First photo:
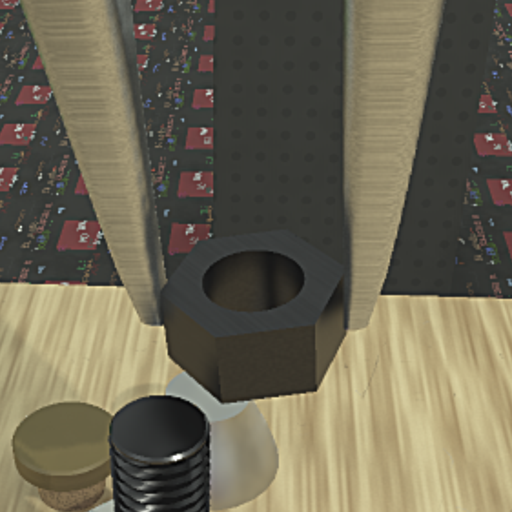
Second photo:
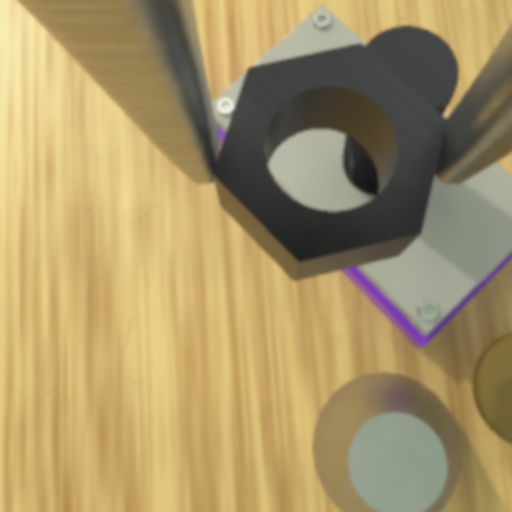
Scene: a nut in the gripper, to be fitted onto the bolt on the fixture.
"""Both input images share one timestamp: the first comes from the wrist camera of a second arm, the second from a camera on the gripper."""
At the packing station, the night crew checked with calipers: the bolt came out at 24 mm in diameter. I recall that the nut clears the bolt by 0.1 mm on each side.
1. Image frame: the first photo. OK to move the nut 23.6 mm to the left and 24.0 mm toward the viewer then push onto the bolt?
Not yet. Tilt the nut's tail end 5° to the right and 3° away from the viewer, pivoting on its bottom. Then make that move, and slide it straight on.
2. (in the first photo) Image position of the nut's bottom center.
(257, 346)
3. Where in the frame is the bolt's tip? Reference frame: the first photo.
(159, 425)
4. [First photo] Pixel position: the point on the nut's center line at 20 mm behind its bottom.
(253, 281)
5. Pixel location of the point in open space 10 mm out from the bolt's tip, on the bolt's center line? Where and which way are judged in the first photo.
(157, 392)
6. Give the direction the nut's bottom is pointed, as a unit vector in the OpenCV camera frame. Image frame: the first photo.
[0.09, 0.79, 0.61]
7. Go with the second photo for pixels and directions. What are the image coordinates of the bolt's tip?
(407, 70)
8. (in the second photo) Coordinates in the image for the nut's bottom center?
(321, 181)
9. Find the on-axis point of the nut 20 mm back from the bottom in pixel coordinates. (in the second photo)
(331, 147)
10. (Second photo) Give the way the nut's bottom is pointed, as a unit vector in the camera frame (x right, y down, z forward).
[0.00, 0.29, 0.96]
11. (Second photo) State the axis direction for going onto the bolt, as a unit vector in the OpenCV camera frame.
[0.07, 0.24, 0.97]
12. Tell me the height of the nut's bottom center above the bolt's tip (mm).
4.5 mm
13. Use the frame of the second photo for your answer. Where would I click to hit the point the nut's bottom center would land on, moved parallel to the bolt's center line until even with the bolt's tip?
(321, 187)
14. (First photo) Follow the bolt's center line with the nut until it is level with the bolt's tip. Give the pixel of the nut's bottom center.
(257, 360)
